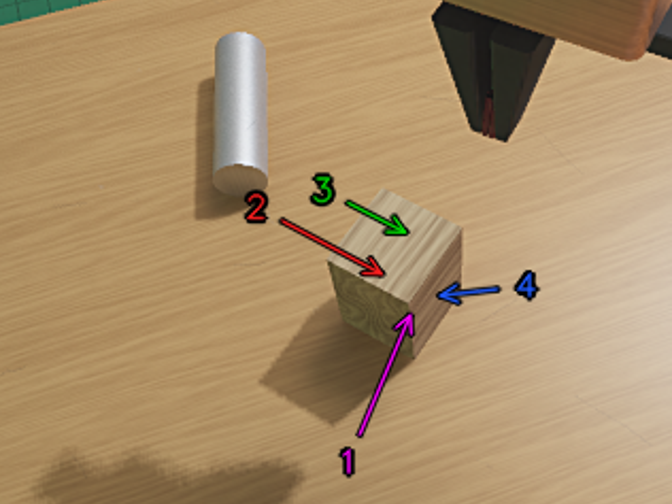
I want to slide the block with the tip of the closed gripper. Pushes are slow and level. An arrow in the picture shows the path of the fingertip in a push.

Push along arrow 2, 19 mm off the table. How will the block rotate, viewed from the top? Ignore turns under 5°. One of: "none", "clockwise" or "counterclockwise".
none
